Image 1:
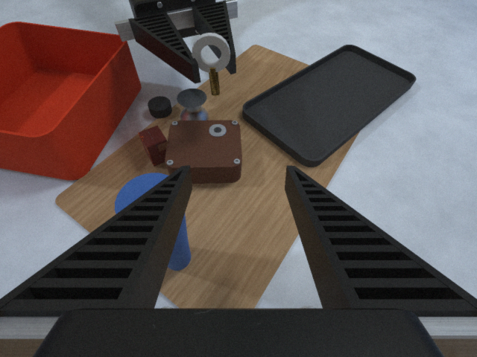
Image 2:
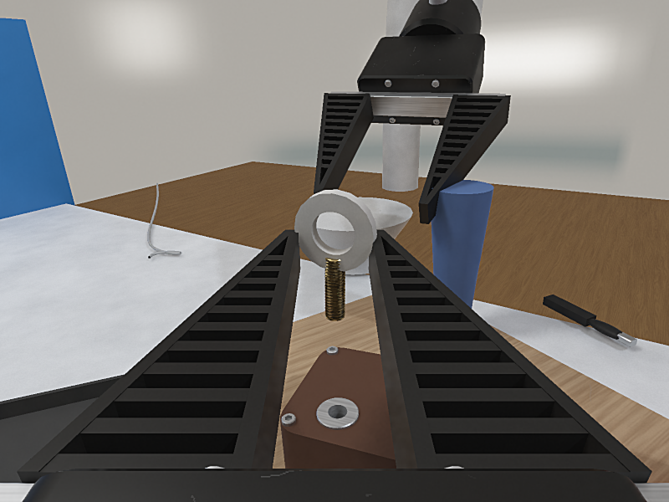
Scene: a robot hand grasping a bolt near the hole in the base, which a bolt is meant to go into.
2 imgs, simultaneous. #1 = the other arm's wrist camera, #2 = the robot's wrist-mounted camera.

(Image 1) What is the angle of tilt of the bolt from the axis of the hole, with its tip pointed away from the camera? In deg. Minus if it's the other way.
-3
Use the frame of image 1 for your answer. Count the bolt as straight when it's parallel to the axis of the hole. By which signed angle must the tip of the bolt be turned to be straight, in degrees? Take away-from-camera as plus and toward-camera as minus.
+3°
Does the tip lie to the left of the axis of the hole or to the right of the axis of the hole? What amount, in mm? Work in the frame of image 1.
left, 0.3 mm
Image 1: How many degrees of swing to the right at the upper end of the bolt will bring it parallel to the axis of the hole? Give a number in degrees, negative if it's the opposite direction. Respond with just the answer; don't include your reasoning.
3
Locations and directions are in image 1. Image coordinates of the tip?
(215, 93)
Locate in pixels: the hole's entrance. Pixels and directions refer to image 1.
(217, 129)
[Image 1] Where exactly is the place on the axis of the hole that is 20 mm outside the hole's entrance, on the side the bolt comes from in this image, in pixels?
(217, 115)
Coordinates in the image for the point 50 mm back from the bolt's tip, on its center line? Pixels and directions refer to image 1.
(209, 35)
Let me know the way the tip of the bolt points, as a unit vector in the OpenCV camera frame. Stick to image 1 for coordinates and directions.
[0.03, 0.61, 0.80]
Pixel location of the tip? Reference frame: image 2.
(335, 316)
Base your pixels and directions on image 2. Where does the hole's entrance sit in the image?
(337, 411)
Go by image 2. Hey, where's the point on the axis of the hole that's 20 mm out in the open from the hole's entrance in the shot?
(335, 373)
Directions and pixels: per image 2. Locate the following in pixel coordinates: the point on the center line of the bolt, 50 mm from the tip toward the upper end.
(335, 195)
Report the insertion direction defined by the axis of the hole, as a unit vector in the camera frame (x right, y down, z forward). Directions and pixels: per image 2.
[0.04, 0.93, 0.37]
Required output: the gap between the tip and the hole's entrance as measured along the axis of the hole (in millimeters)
46.6 mm
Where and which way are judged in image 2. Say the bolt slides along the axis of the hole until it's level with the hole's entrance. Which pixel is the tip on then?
(339, 409)
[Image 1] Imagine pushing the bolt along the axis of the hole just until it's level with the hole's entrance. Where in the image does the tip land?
(217, 130)
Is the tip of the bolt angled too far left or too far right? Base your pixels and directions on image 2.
Too far left
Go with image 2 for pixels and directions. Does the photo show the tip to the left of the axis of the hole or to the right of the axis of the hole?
right
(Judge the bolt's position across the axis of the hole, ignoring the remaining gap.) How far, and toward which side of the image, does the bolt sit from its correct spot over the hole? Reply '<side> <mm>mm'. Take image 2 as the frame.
right 0.7mm
